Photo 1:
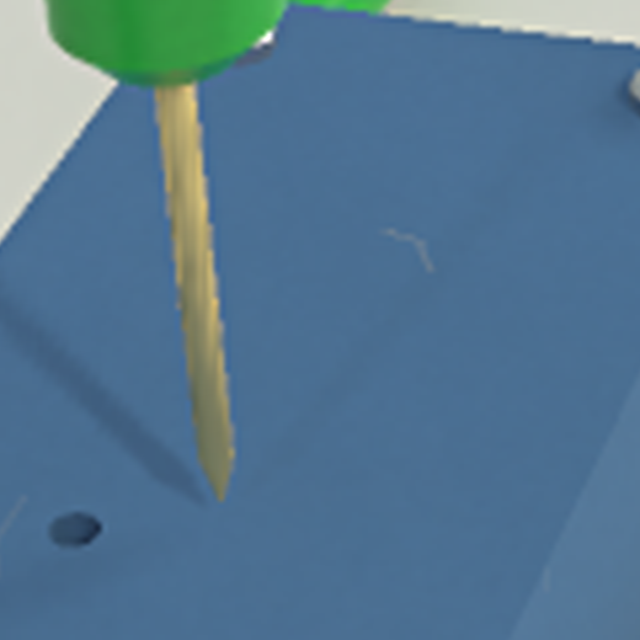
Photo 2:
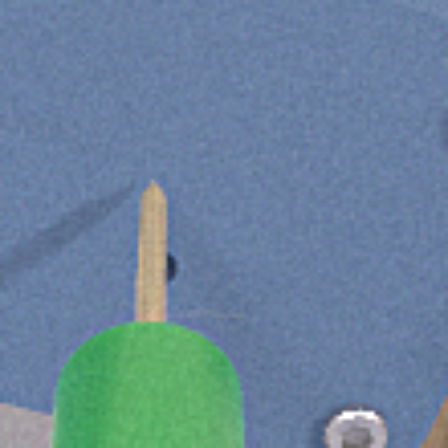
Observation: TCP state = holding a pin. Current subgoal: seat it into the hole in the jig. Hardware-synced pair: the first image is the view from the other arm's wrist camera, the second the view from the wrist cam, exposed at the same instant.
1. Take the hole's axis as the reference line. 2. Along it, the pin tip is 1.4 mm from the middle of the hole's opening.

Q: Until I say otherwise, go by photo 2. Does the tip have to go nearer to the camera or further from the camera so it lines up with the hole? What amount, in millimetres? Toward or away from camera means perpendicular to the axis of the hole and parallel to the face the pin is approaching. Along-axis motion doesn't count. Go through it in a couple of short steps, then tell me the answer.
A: Photo 2: tip at (153, 182), hole at (158, 268)
Photo 1: tip at (220, 500), hole at (74, 530)
Let g be the gap along the axis, d the offset away from photo 2's camera, and s the offset to the right in photo 2
s ≈ -0.2 mm
In photo 2 it looks -5.8 mm out along the axis: 0.48 g + 0.88 d = -5.8
In photo 1 it looks 0.4 mm out along the axis: 0.79 g + 0.11 d - 0.61 s = 0.4
Solving: g = 1.4 mm, d = -7.3 mm
Answer: 7.3 mm further

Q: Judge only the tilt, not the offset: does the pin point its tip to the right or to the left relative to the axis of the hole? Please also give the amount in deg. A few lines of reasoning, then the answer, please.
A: Tip at (153, 182)
30 mm back along its center line: (148, 426)
If it were straight, that would be at (157, 423)
The difference has a component of 9.0 px to the left
At about 17.92 px/mm, that's 9.0 / 17.92 = 0.5 mm
Its back end leans asin(0.5 / 30) = 1° that way, so its tip points to the right
Answer: 1° right
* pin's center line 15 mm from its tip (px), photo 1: (192, 245)
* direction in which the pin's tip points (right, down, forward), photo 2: [0.02, -0.58, 0.81]
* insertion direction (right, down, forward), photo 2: [0.00, -0.58, 0.82]
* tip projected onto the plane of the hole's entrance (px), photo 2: (153, 173)
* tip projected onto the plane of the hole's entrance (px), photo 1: (223, 522)

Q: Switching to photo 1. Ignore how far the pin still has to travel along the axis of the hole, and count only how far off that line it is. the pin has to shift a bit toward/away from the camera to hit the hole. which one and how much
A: away, 0.9 mm

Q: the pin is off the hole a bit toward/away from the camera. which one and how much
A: toward, 0.9 mm
